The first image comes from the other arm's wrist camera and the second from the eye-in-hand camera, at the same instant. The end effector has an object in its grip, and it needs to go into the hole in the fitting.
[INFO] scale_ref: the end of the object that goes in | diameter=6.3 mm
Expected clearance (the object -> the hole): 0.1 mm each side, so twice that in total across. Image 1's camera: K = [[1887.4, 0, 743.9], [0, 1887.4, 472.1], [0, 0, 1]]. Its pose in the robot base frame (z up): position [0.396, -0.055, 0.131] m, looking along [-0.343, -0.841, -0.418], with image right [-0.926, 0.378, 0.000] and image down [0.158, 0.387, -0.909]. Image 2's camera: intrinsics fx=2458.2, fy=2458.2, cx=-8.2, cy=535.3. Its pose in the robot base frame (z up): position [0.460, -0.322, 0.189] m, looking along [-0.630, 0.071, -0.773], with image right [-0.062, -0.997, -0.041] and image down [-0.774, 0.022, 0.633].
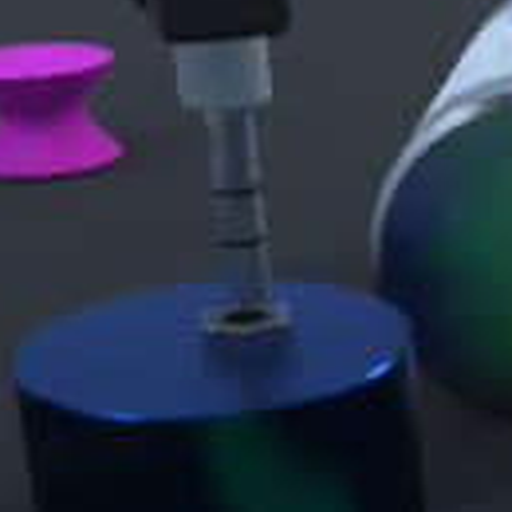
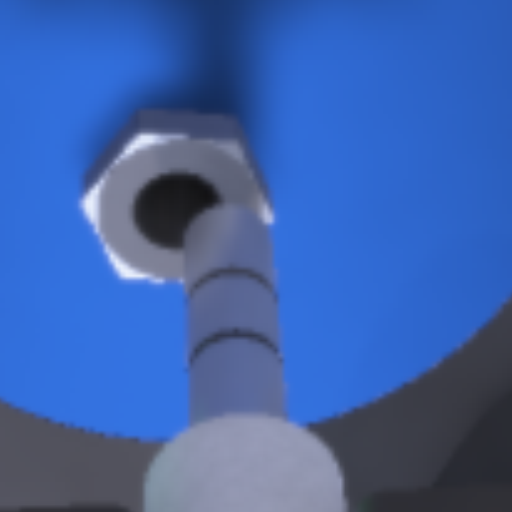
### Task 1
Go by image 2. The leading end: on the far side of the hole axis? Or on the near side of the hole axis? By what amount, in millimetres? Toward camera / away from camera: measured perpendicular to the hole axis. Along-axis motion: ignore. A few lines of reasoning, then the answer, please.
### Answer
Image 2: leading end at (227, 235), hole at (177, 211)
Image 1: leading end at (249, 299), hole at (245, 317)
Let g be the gap along the axis, d the offset away from image 2's camera, and s the offset to the right in image 2
s ≈ 3.5 mm
In image 2 it looks 1.9 mm out along the axis: 0.53 g + 0.85 d - 0.02 s = 1.9
In image 1 it looks 2.6 mm out along the axis: 0.94 g + 0.05 d + 0.33 s = 2.6
Solving: g = 1.5 mm, d = 1.4 mm
=> far side, 1.4 mm

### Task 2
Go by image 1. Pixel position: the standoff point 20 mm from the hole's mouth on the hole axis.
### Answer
(229, 184)

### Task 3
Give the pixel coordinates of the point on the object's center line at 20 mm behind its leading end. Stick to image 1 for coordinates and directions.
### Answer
(234, 167)

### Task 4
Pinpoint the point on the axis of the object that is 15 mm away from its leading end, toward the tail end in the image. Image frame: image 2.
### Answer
(234, 355)

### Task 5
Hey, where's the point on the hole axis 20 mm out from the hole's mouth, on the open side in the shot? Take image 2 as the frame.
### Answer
(182, 372)

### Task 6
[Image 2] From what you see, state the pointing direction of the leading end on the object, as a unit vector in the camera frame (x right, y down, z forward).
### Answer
[0.04, -0.63, 0.77]

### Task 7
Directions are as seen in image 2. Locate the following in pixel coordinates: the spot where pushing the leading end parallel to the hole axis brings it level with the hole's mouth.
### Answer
(226, 225)

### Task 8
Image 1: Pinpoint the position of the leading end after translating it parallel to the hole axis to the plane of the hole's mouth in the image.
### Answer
(250, 308)

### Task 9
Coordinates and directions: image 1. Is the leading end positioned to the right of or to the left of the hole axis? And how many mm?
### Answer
right, 0.9 mm

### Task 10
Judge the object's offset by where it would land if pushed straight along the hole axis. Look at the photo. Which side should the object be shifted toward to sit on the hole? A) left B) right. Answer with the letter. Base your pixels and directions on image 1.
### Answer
A

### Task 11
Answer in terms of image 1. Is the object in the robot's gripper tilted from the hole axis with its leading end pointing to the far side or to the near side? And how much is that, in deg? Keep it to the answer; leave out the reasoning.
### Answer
0°
